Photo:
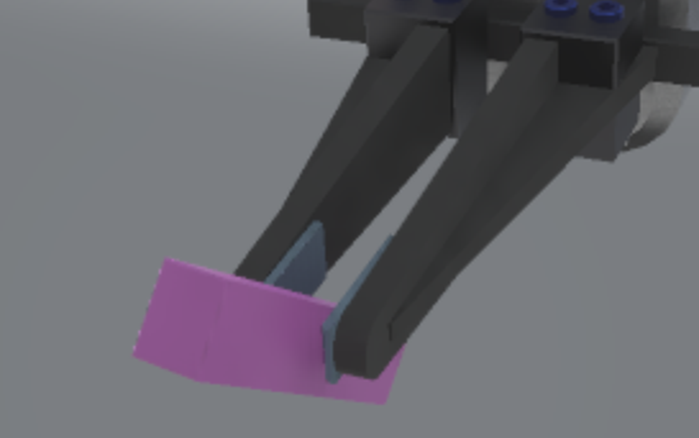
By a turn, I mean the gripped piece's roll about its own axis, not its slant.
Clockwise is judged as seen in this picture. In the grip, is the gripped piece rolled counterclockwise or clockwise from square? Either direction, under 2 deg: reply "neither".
Clockwise
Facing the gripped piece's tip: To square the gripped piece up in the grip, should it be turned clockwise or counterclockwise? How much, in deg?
Counterclockwise, 7.7 deg
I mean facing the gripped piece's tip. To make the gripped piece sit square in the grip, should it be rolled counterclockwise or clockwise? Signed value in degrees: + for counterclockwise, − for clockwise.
+7.7
